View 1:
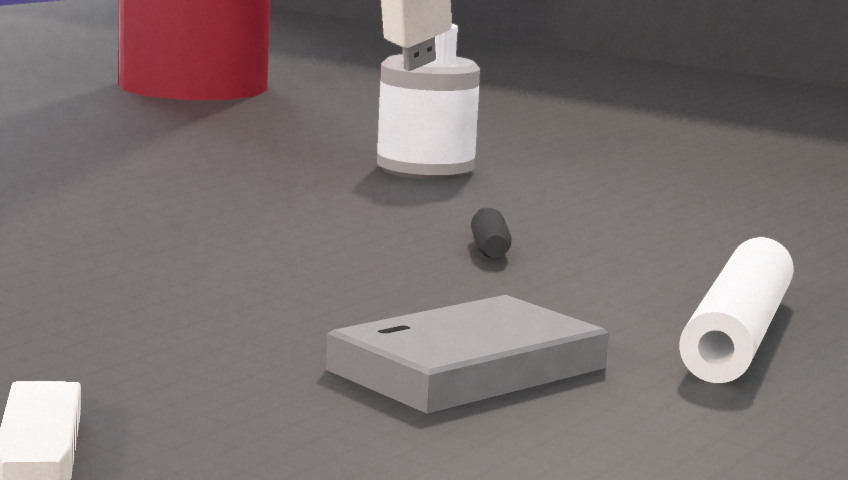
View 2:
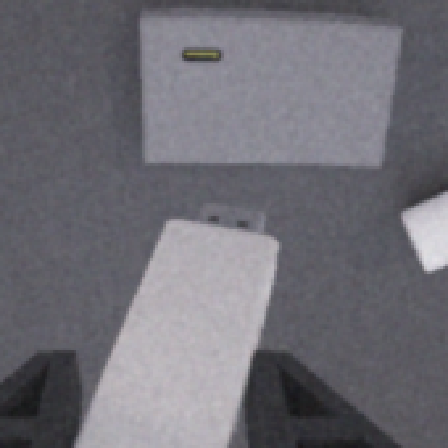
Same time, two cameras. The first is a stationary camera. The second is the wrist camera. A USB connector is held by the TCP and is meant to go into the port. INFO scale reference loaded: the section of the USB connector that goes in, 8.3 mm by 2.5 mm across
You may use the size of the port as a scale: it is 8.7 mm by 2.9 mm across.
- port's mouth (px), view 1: (394, 329)
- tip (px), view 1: (420, 64)
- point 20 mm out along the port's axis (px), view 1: (398, 242)
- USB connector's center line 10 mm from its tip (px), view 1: (417, 21)
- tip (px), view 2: (233, 212)
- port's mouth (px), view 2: (202, 55)
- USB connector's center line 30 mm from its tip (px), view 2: (171, 400)
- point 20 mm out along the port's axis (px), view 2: (207, 86)
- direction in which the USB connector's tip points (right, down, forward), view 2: [0.27, -0.77, 0.57]
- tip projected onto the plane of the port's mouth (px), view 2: (207, 69)
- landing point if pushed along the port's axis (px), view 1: (406, 332)
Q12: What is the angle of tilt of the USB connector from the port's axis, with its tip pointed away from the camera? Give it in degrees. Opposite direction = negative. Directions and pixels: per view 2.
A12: -6.5
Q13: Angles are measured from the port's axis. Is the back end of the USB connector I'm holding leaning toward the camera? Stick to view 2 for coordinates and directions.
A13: No.
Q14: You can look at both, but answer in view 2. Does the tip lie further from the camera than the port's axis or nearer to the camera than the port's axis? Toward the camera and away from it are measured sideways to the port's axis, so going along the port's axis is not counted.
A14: further
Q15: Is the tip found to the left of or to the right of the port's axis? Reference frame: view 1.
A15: right
